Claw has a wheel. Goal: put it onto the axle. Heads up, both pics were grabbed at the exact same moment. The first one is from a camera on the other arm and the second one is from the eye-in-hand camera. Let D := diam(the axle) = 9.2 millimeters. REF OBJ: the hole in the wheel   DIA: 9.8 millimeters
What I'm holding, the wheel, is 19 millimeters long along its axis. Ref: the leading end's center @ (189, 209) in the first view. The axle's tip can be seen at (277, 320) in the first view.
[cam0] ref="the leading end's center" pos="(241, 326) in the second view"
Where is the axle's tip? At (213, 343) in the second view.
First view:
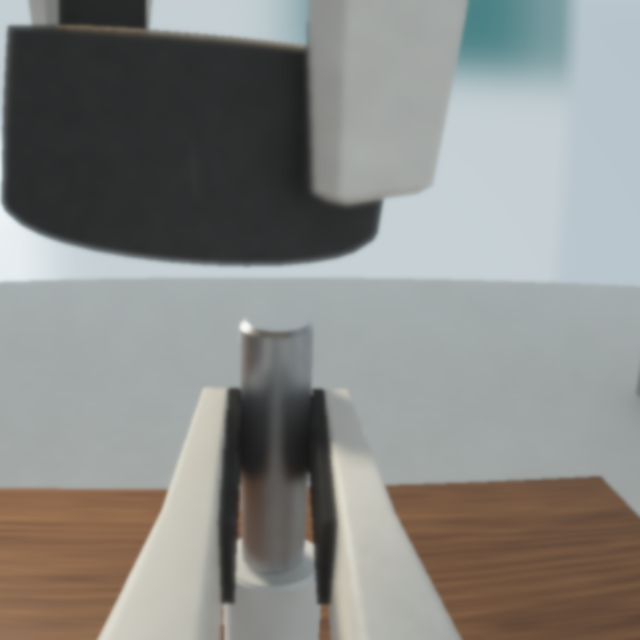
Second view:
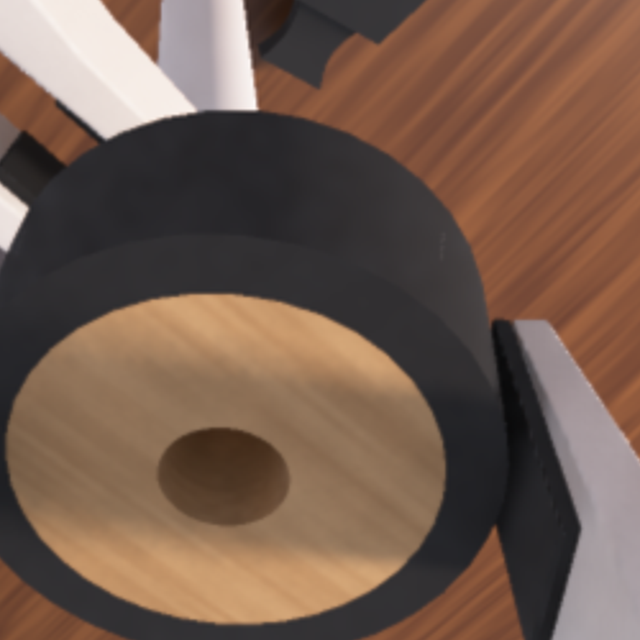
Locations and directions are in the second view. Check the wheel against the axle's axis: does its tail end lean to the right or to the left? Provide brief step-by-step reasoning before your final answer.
Leading end at (241, 326)
10 mm back along its center line: (233, 398)
If it were straight, that would be at (246, 394)
The difference has a component of 13.5 px to the left
At about 12.6 px/mm, that's 13.5 / 12.6 = 1.1 mm
Its tail end leans asin(1.1 / 10) = 6° that way, so its leading end points to the right
=> Left
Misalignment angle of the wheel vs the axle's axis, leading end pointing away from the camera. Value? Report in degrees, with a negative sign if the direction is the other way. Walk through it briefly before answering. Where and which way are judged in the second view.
Leading end at (241, 326)
10 mm back along its center line: (233, 398)
If it were straight, that would be at (246, 394)
The difference has a component of 4.8 px further from the camera
At about 10.22 px/mm, that's 4.8 / 10.22 = 0.5 mm
Its tail end leans asin(0.5 / 10) = 3° that way, so its leading end points nearer to the camera
=> -3
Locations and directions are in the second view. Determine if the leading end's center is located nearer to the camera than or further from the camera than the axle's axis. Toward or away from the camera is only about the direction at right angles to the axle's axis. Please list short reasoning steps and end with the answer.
The second view: leading end at (241, 326), axle at (213, 343)
The first view: leading end at (189, 209), axle at (277, 320)
Let g be the gap along the axis, d the offset away from the second view's camera, and s the offset to the right in the second view
s ≈ 2.7 mm
In the second view it looks -1.4 mm out along the axis: 0.55 g + 0.84 d - 0.02 s = -1.4
In the first view it looks 12.2 mm out along the axis: 0.95 g + 0.23 d + 0.22 s = 12.2
Solving: g = 15.0 mm, d = -11.4 mm
=> Nearer
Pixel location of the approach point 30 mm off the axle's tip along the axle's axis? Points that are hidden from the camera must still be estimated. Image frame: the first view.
(280, 75)
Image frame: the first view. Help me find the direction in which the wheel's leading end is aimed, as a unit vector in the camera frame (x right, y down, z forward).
[-0.12, 0.89, 0.44]
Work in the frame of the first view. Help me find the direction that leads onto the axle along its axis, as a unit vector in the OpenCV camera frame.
[-0.01, 0.92, 0.40]
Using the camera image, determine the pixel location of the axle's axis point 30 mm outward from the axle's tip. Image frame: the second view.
(219, 544)
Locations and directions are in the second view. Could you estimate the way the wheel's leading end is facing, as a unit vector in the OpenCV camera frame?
[0.09, -0.58, 0.81]
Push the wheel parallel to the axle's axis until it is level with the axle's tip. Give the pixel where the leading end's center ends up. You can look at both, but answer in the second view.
(235, 242)
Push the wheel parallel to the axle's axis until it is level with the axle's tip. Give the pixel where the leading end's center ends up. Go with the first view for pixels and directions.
(192, 337)
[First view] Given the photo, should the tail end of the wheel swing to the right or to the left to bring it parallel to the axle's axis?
Left
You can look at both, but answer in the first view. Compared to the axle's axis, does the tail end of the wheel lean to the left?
No
